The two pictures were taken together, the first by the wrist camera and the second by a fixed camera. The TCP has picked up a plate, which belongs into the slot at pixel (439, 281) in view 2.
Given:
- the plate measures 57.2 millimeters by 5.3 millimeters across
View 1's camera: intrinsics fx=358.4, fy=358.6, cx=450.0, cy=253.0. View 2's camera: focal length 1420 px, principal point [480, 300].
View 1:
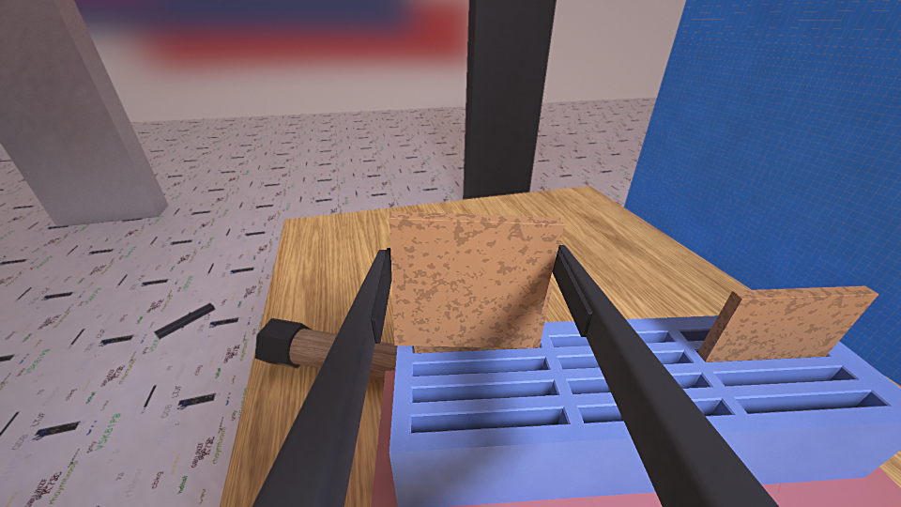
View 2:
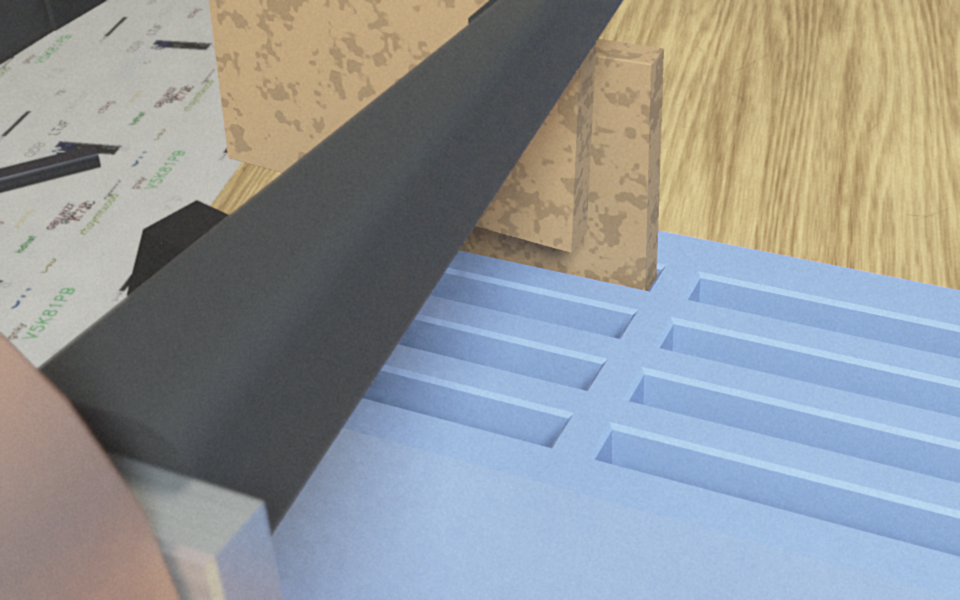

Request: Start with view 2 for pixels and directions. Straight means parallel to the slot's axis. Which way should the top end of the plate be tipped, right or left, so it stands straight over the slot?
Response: It should be tipped left.
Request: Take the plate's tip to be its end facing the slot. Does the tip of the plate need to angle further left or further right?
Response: Further right
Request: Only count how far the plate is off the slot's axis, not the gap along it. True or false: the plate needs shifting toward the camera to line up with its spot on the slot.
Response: True
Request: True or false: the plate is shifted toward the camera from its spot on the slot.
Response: False
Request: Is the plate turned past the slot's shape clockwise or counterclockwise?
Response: clockwise
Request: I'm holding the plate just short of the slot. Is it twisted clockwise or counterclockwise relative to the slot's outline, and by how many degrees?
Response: Clockwise, 2 degrees.
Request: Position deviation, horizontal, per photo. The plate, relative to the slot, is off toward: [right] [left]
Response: Left
